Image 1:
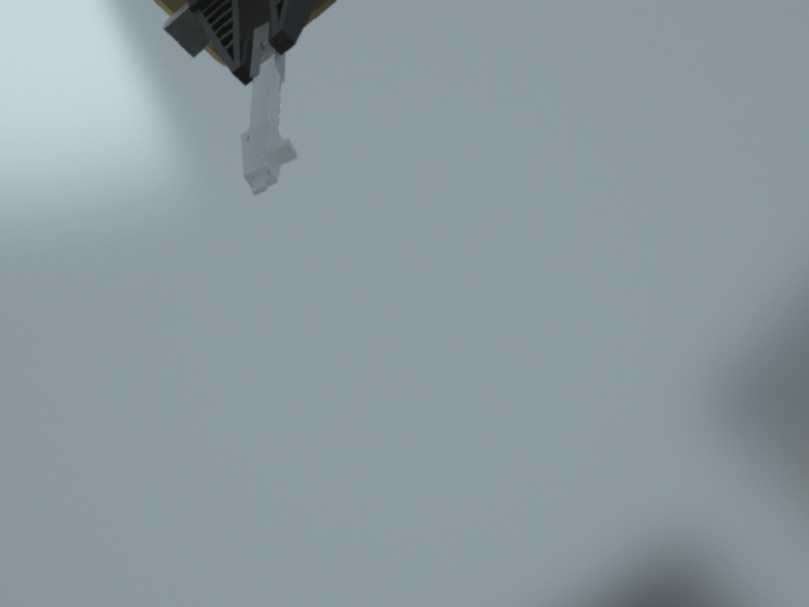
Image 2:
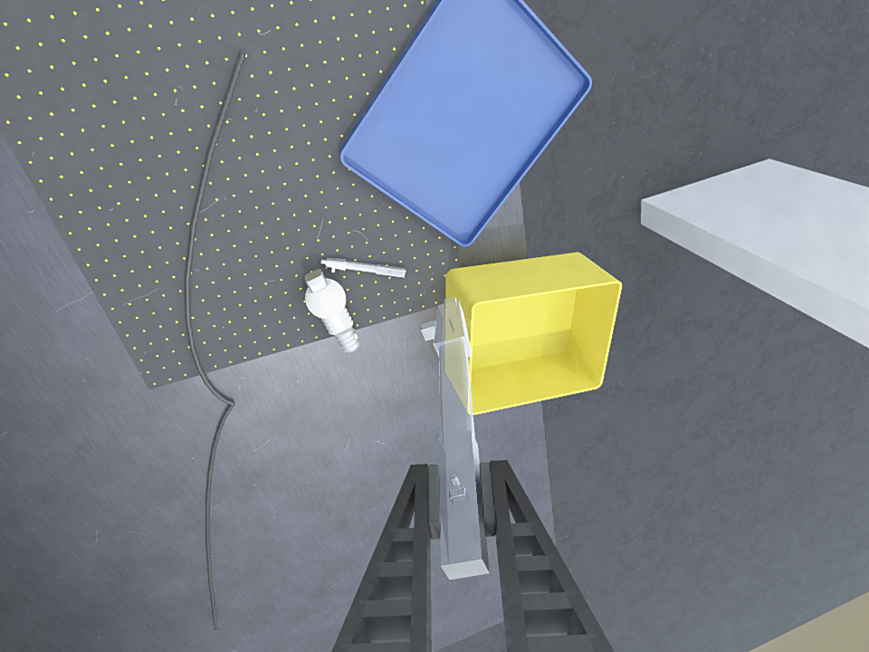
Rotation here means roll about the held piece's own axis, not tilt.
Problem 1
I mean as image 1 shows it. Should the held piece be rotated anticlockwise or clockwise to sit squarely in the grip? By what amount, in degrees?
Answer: Anticlockwise, 14 degrees
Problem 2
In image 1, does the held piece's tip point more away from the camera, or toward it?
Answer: Toward
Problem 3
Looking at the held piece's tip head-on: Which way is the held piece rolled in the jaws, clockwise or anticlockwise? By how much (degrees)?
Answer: Clockwise, 14 degrees
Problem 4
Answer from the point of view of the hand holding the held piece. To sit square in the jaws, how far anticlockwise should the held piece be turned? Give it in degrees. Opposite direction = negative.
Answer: -14
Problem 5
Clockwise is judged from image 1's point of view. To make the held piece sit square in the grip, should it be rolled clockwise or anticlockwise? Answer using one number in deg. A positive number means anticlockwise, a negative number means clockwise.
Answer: 14
